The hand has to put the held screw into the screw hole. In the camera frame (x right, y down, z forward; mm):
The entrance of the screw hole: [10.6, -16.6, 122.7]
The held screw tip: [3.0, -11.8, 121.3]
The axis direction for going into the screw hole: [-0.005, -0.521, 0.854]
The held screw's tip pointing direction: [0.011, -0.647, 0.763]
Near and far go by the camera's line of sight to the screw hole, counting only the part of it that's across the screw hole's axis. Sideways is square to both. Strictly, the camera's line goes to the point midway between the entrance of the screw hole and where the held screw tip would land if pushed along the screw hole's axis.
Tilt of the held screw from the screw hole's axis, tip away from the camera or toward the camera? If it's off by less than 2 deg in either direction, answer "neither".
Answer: Toward
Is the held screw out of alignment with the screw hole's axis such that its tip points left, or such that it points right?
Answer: Right
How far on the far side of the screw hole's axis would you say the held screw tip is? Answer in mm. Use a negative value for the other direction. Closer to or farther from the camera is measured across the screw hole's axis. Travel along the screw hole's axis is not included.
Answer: 2.2
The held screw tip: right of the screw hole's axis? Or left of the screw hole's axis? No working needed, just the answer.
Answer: Left
